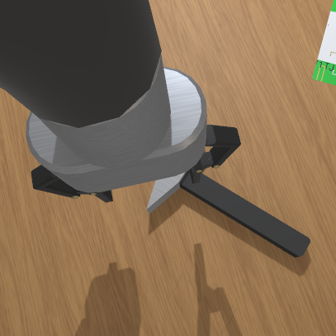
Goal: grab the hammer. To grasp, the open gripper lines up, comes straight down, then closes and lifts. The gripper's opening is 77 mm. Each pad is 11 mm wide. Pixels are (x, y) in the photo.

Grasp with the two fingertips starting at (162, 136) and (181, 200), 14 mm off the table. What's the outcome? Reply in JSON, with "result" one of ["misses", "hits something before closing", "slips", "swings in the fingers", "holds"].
{"result": "holds"}
